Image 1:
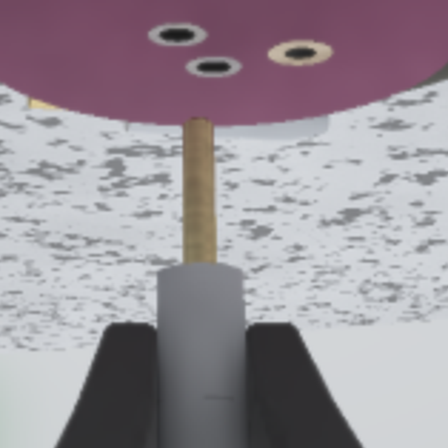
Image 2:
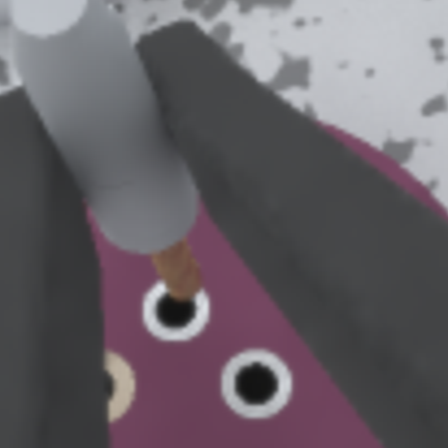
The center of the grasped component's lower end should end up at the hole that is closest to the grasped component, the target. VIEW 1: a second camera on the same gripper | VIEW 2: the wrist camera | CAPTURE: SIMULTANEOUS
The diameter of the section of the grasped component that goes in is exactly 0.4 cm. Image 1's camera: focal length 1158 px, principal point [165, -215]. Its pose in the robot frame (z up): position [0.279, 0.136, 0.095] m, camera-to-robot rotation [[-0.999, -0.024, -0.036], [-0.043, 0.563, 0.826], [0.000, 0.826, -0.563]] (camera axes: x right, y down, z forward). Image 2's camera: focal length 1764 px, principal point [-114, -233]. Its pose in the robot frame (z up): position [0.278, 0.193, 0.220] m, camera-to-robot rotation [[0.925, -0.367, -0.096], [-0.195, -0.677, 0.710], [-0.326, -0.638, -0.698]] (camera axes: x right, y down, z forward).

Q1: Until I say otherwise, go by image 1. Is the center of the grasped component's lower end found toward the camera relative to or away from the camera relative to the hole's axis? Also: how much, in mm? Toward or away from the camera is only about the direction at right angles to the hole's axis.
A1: 2 mm toward
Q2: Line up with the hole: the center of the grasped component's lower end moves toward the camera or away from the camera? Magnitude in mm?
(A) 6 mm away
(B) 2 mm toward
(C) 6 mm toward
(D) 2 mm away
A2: D
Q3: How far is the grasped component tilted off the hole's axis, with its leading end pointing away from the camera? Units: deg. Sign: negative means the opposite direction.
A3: 0
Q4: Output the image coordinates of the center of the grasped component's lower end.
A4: [197, 120]
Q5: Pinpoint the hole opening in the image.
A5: [213, 66]
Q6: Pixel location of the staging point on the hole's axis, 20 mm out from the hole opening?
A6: [217, 226]
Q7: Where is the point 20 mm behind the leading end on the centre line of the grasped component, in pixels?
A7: [200, 290]
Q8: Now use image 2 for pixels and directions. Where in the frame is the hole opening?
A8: [175, 309]
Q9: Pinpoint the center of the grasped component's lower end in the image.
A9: [185, 284]
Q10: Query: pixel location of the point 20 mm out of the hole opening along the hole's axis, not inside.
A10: [133, 225]
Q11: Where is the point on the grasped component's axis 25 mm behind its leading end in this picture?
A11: [130, 170]
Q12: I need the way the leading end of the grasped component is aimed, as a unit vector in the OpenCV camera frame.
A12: [0.33, 0.64, 0.70]
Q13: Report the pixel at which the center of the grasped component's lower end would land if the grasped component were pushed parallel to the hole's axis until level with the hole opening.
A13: [200, 314]
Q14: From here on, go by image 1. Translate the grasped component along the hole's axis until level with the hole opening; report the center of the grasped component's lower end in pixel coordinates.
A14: [197, 62]
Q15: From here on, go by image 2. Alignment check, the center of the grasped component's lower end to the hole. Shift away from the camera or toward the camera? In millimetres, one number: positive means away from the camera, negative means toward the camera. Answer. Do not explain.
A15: +2
